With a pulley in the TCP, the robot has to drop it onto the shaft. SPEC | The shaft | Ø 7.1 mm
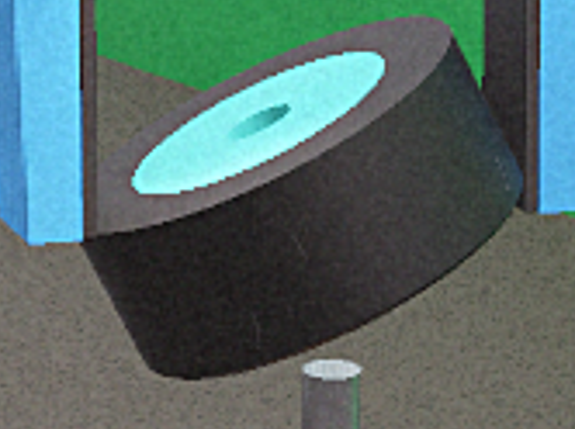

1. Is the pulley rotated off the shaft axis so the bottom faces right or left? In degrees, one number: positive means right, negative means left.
28
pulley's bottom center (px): (335, 270)
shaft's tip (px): (331, 369)
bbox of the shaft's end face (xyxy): [302, 359, 361, 378]
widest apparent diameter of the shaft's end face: 59 px
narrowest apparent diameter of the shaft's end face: 19 px
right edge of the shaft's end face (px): (361, 370)
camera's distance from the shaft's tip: 54.7 cm
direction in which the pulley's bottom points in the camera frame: [0.40, 0.84, 0.36]
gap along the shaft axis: 11.5 mm
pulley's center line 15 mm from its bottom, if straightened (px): (338, 150)
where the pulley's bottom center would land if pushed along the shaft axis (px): (333, 360)
